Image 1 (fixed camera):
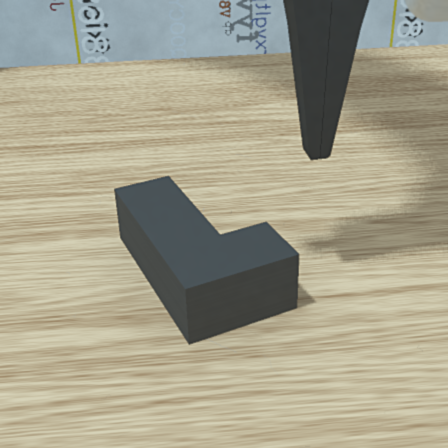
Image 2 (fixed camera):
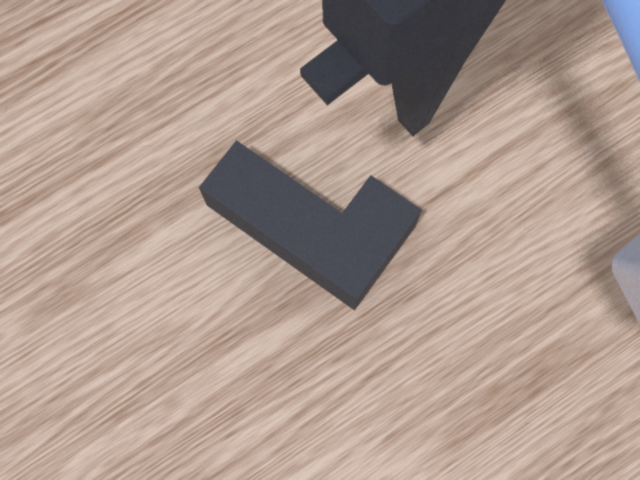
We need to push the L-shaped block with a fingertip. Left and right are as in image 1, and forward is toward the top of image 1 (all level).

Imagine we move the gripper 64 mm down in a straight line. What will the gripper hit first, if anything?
The table
